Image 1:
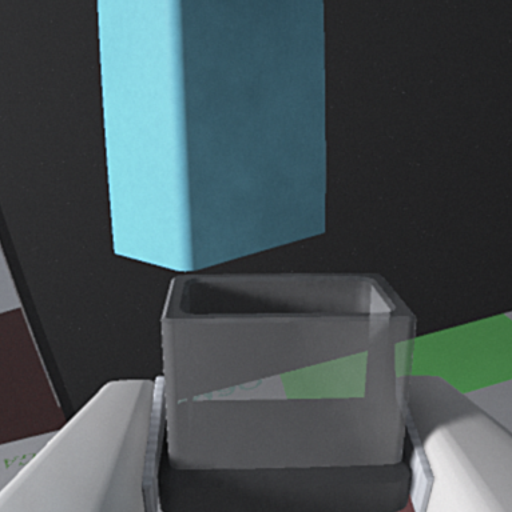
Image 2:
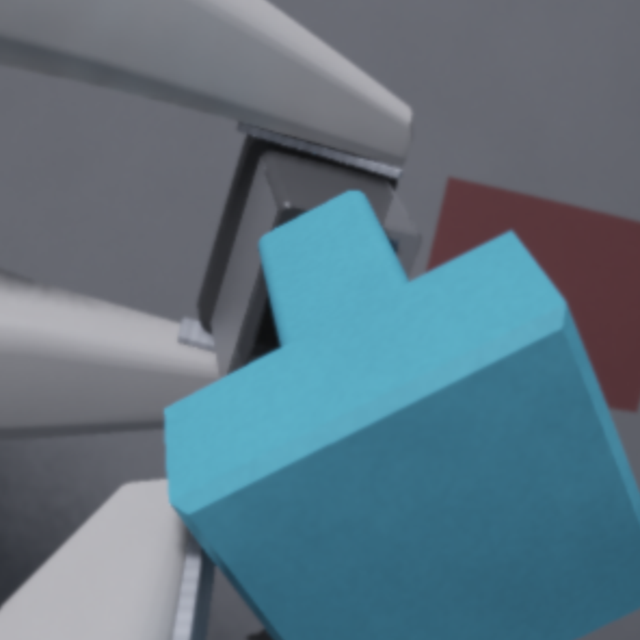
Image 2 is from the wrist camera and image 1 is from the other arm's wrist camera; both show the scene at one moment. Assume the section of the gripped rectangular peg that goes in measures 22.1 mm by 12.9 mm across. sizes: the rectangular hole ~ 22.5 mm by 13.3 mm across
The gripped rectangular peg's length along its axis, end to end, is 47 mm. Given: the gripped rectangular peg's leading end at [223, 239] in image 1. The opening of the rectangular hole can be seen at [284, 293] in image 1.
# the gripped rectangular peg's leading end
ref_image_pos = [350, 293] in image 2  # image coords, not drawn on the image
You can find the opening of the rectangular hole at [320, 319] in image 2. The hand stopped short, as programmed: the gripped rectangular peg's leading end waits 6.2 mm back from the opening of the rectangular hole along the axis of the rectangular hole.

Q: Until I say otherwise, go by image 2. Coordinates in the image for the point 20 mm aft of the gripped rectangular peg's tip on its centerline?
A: [384, 383]
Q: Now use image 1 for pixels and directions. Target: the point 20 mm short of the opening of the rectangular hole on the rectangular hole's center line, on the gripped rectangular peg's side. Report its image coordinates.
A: [285, 116]
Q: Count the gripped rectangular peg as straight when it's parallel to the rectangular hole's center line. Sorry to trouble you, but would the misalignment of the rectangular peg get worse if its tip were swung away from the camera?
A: Yes
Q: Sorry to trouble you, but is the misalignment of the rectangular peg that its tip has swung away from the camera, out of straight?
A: Yes
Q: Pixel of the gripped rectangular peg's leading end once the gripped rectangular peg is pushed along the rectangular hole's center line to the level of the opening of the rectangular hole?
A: [224, 292]
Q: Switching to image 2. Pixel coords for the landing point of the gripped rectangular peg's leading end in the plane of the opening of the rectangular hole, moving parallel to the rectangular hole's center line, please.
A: [340, 269]
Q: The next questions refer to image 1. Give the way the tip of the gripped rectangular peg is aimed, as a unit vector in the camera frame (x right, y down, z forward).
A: [0.03, 0.92, 0.40]
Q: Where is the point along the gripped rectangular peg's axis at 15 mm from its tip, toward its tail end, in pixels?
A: [218, 105]
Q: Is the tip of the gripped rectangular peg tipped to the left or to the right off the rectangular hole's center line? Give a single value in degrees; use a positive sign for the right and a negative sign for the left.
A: +1
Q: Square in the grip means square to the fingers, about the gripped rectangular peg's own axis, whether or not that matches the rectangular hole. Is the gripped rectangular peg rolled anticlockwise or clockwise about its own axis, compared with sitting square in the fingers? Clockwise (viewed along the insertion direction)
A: anticlockwise
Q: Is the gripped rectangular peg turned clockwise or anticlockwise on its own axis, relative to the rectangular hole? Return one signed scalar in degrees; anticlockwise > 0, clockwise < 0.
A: +44
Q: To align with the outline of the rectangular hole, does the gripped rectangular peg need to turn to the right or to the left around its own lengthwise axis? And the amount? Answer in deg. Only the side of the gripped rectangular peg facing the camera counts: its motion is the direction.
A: 44° left
